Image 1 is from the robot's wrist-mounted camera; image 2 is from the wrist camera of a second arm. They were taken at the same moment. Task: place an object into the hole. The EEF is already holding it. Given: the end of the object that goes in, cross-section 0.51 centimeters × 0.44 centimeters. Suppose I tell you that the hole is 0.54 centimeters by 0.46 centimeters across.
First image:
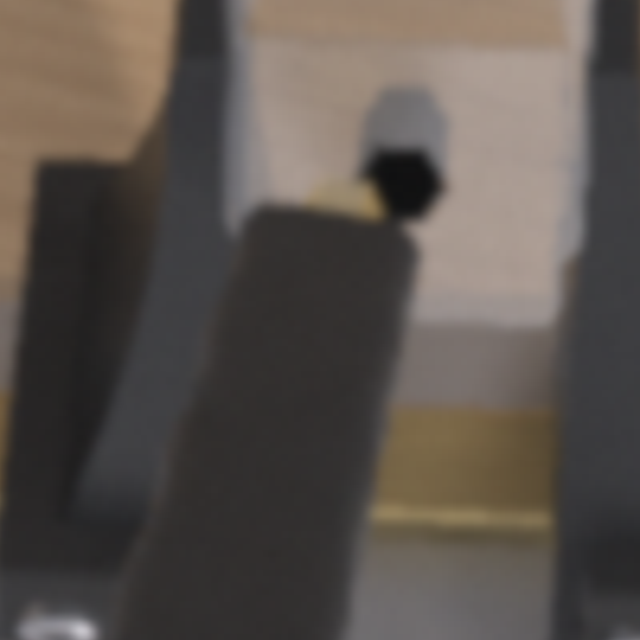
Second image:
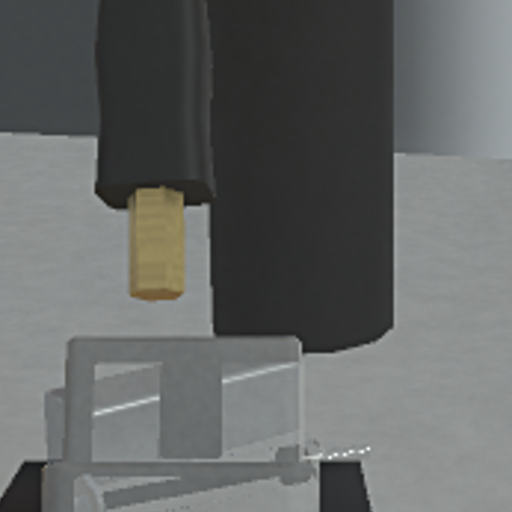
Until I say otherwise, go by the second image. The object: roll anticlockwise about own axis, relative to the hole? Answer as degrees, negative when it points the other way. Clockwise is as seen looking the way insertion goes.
-7
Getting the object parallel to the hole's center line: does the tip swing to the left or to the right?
left
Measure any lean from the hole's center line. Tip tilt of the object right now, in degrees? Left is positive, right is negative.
-2°
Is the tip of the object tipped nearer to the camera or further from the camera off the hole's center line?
nearer
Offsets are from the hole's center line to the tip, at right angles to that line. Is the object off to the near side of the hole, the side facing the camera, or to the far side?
far
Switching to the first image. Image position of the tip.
(341, 213)
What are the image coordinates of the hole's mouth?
(400, 185)
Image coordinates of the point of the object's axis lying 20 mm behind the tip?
(302, 360)
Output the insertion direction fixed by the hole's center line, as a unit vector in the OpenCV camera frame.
[0.03, -0.43, 0.90]
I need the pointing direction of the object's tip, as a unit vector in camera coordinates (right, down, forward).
[0.07, -0.37, 0.93]
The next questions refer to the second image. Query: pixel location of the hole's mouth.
(191, 351)
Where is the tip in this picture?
(157, 295)
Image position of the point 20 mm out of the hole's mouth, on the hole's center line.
(196, 131)
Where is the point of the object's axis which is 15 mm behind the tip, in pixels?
(155, 135)
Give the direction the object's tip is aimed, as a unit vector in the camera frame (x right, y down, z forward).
[0.04, 0.96, -0.28]
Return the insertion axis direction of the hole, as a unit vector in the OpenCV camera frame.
[0.00, 0.98, -0.22]
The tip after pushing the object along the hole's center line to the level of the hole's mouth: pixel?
(156, 351)
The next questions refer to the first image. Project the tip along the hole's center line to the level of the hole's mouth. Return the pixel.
(346, 175)
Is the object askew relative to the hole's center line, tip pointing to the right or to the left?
right
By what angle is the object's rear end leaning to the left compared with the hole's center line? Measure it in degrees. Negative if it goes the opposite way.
3
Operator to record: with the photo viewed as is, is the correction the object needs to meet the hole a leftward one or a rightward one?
Rightward
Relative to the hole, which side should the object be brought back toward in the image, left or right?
Right
